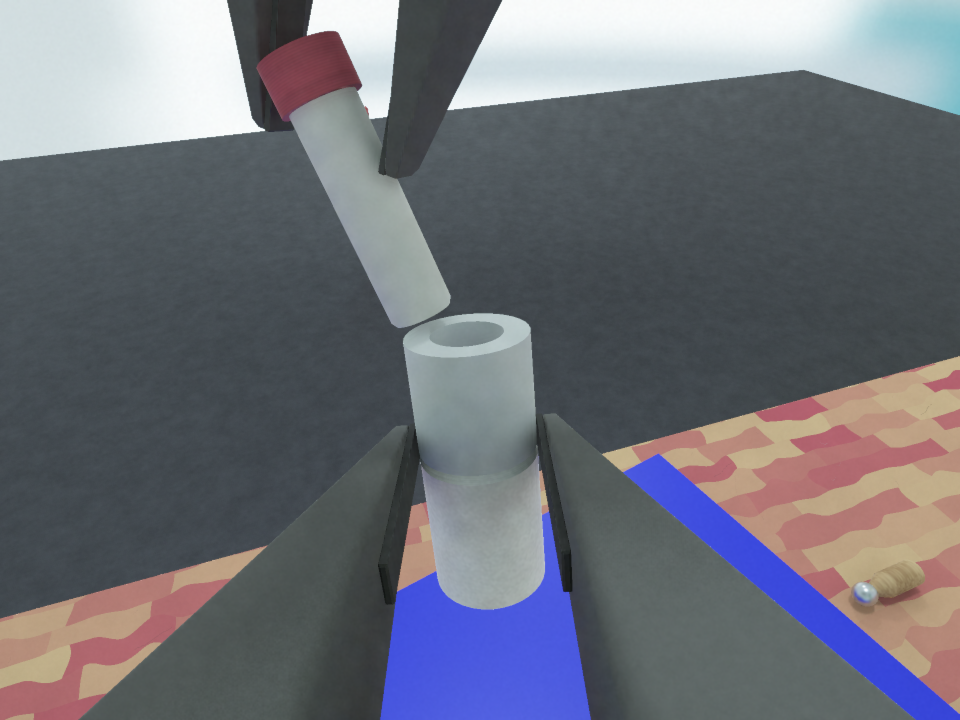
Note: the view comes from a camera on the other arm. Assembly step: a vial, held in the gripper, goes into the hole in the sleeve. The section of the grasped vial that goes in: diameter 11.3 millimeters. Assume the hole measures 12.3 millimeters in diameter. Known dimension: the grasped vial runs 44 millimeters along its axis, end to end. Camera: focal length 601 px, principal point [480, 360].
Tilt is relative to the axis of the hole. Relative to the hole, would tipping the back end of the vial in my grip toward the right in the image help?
Yes
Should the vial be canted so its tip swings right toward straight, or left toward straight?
Left
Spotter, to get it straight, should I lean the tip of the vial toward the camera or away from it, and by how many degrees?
Away from the camera, 4°
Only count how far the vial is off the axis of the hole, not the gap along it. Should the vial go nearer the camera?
Yes
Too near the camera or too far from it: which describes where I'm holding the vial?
Too far from it.
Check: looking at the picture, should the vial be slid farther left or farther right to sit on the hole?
Farther right
